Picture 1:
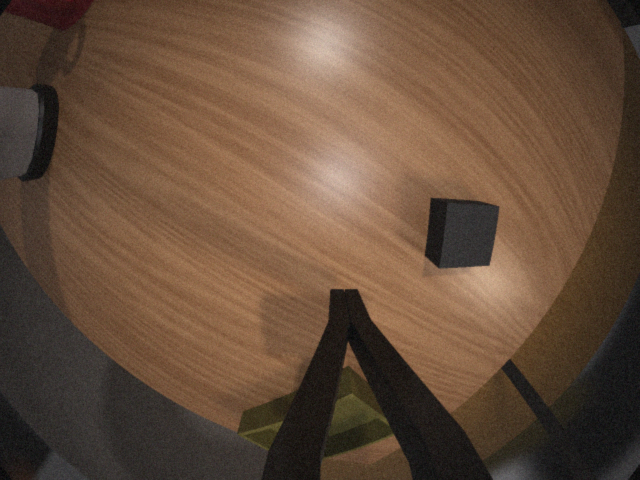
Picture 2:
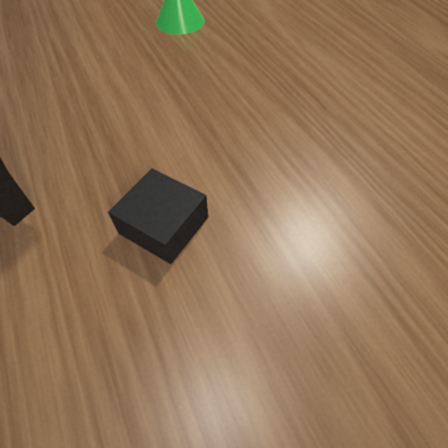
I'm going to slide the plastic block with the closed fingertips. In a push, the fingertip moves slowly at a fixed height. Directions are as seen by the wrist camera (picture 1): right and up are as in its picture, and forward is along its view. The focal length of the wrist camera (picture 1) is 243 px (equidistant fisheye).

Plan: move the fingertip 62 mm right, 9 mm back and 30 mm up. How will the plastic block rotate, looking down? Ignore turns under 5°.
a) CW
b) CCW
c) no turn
b

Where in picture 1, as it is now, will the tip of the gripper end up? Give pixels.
[457, 243]

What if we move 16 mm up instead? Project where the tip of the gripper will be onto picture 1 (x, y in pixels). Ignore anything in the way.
[343, 270]
